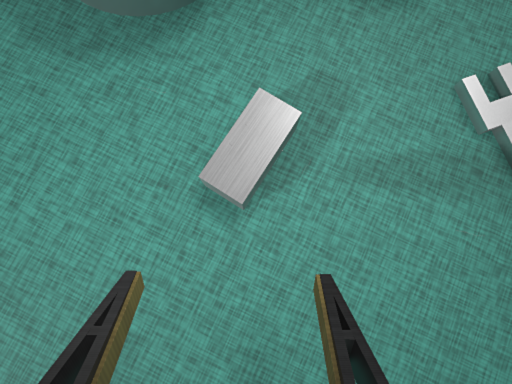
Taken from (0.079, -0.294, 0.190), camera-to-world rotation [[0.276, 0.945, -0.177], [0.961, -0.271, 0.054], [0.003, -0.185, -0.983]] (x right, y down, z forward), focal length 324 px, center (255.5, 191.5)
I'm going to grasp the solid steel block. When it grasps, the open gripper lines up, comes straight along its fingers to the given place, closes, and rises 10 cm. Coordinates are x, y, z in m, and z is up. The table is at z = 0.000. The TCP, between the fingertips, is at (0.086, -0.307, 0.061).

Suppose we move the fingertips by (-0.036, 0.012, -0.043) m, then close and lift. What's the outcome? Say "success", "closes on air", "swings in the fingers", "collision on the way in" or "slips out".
slips out

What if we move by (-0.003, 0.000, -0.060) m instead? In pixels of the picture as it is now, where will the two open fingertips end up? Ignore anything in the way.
(177, 265) and (293, 267)

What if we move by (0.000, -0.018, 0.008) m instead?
(86, 294) and (270, 297)
